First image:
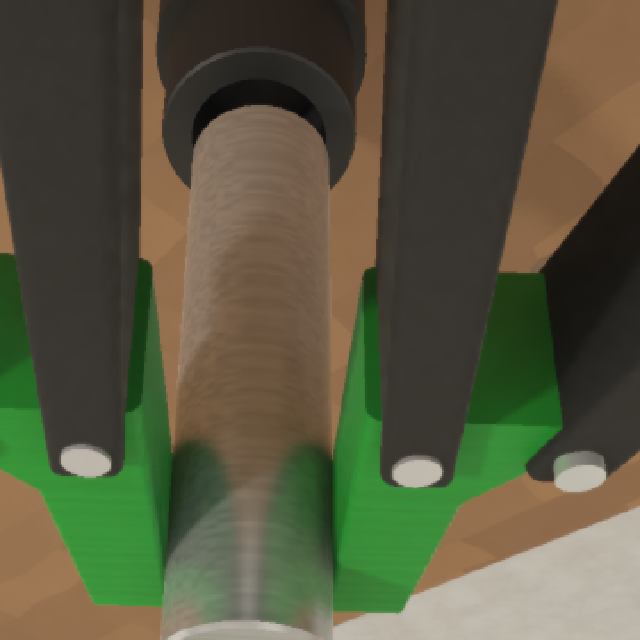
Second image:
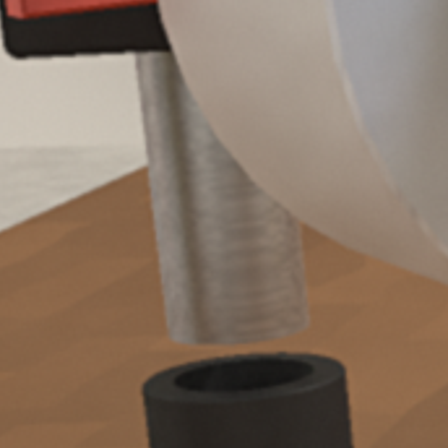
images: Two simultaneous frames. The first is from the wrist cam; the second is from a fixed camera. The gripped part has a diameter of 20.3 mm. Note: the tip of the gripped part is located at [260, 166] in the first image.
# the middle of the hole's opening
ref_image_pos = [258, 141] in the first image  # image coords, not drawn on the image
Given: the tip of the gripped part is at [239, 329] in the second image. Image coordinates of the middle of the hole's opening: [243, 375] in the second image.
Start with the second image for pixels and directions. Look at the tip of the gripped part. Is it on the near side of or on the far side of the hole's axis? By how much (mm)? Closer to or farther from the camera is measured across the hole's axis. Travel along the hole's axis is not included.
1.4 mm to the near side

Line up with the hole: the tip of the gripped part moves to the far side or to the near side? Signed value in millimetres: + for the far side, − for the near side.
1.4

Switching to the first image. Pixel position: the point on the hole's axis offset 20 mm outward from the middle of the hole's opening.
[256, 240]

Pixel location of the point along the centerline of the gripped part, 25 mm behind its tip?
[257, 298]

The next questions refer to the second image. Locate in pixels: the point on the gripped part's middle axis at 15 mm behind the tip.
[227, 223]

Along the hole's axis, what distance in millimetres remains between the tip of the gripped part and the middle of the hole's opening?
6.9 mm

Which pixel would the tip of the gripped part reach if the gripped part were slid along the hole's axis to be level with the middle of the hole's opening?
[244, 377]

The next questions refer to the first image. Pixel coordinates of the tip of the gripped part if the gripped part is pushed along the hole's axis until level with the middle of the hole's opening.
[261, 133]

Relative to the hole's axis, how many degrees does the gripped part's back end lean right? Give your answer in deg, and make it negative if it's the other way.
0
